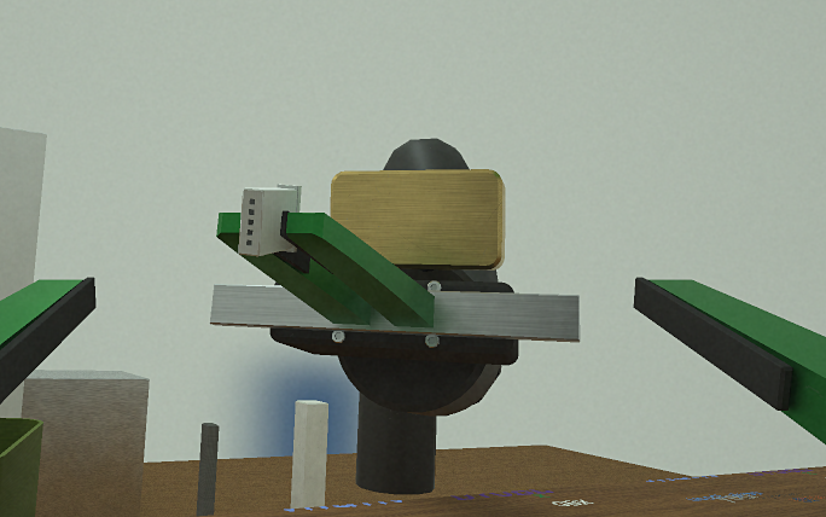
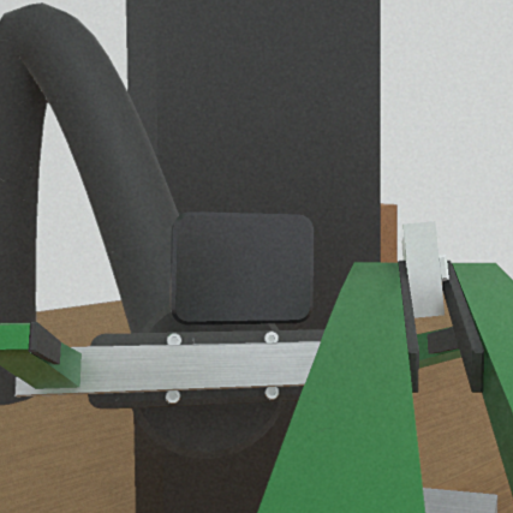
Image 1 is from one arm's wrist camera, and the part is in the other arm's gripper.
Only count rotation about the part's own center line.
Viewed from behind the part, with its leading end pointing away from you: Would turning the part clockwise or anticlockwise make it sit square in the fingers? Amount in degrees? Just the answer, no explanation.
5° clockwise
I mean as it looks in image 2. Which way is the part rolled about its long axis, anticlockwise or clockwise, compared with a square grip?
anticlockwise
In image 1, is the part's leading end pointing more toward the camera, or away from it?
toward
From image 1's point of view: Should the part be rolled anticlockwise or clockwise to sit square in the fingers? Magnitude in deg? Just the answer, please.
5° anticlockwise
